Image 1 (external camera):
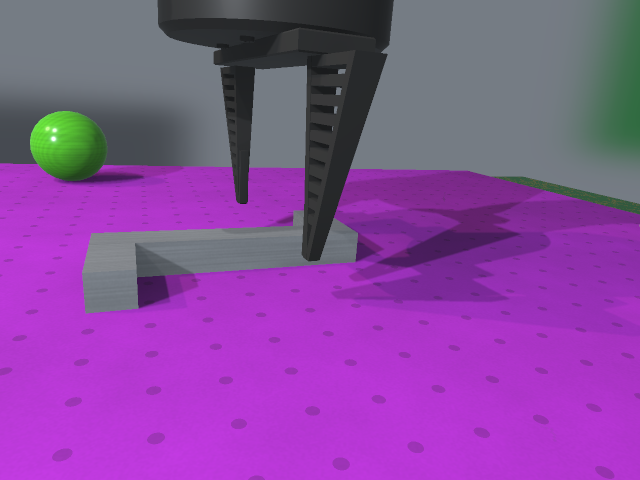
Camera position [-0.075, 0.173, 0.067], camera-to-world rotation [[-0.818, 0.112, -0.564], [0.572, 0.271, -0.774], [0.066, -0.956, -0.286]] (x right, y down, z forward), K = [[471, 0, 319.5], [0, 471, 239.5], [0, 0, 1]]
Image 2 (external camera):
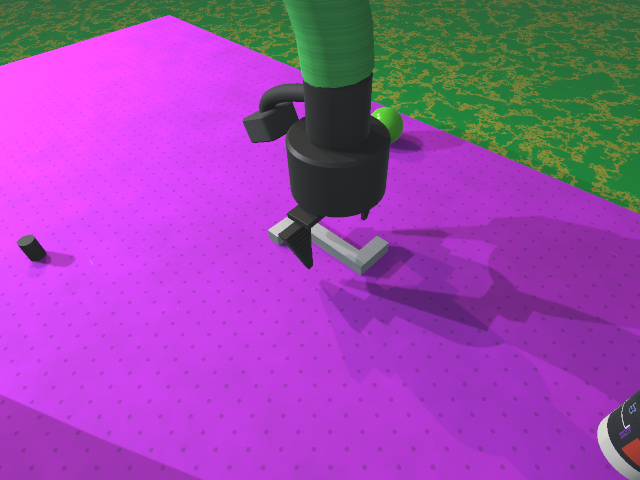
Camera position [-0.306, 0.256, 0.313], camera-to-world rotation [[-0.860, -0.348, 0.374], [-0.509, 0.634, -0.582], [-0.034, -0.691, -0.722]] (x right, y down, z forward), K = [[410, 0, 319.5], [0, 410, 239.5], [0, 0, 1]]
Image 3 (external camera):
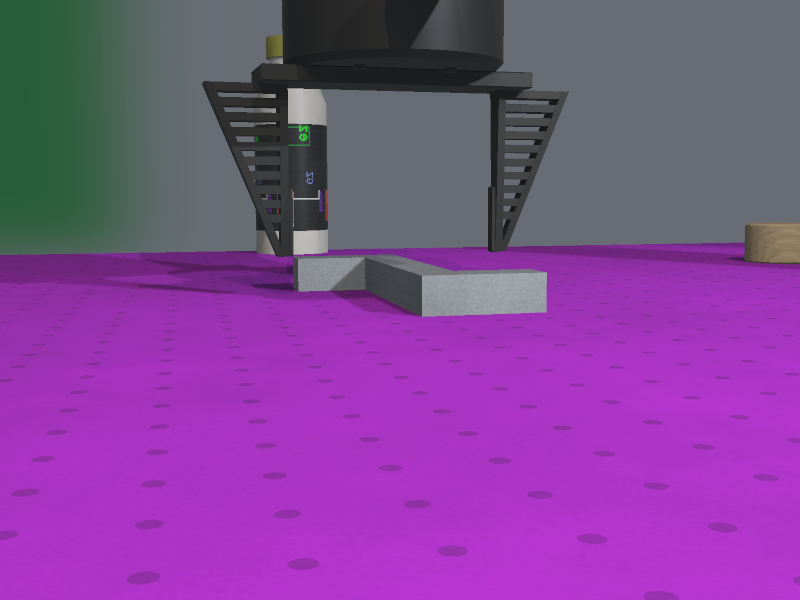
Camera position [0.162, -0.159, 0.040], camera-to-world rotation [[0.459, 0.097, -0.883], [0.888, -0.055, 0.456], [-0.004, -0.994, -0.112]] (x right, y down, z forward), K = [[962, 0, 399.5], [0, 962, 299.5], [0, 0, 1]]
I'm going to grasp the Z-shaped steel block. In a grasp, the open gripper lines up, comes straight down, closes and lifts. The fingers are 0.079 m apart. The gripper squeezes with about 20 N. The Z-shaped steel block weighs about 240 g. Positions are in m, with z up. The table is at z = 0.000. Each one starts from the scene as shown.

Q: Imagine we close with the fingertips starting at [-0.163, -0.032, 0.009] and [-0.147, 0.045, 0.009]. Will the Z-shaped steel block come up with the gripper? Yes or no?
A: Yes

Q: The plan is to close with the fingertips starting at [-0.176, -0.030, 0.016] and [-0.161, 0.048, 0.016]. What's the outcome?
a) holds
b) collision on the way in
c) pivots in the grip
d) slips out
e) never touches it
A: e

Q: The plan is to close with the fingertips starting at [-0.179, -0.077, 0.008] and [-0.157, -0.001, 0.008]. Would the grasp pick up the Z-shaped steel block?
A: No
